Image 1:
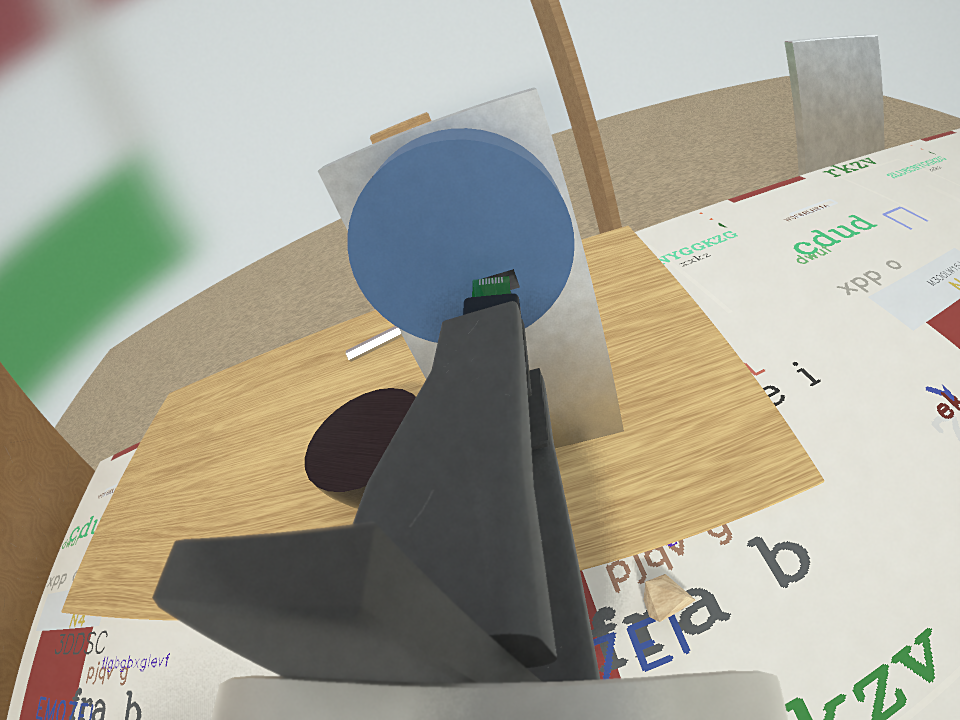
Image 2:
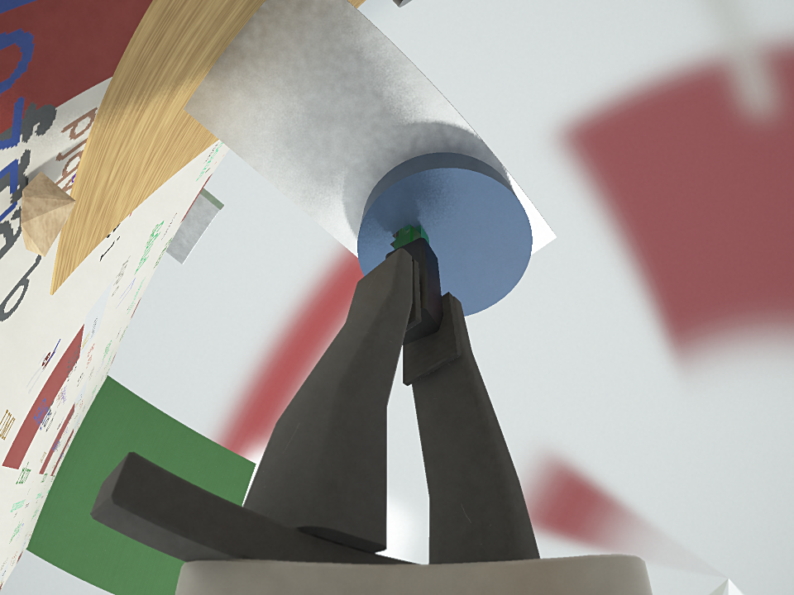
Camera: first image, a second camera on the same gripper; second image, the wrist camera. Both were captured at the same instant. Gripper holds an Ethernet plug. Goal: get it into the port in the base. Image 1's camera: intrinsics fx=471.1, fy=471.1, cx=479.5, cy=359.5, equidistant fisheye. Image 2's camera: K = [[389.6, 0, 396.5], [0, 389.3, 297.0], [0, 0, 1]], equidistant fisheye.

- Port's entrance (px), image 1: (499,283)
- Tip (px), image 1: (491,286)
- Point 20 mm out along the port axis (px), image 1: (500,317)
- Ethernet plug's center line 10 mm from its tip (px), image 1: (492,302)
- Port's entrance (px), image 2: (407,241)
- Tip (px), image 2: (411,237)
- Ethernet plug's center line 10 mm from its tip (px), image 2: (411,250)
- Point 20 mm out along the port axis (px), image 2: (407,269)
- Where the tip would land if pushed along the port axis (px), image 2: (411,237)
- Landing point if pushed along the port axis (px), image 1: (491,286)
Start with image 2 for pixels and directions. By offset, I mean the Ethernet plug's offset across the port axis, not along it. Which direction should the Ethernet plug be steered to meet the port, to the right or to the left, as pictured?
It should be steered to the left.
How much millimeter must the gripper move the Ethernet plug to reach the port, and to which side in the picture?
1.8 mm to the left
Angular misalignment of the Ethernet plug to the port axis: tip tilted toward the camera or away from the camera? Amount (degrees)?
1° away
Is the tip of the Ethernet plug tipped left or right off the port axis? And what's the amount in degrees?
1° right
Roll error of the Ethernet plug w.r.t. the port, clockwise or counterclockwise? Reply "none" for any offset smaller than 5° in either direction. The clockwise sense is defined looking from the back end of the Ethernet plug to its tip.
Clockwise
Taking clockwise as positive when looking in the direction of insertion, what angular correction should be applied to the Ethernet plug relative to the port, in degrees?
-13°
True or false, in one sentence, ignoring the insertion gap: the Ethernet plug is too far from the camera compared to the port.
False, it is not too far from the camera.
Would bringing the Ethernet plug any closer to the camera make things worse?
Yes
